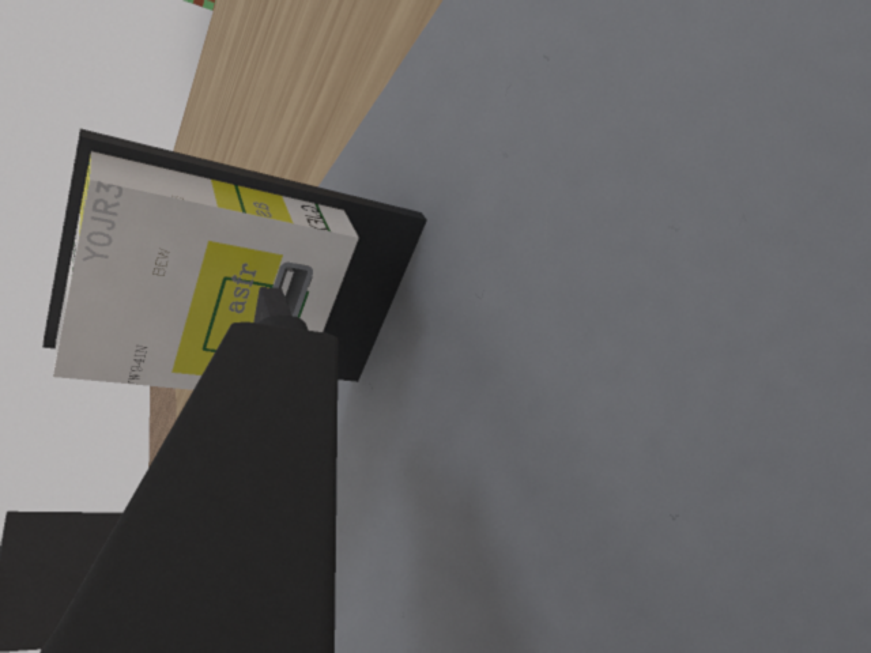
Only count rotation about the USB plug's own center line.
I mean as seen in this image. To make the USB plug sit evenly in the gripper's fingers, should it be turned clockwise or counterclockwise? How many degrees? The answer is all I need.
counterclockwise, 5.1°

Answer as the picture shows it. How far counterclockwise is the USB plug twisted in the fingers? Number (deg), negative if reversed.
-5.1
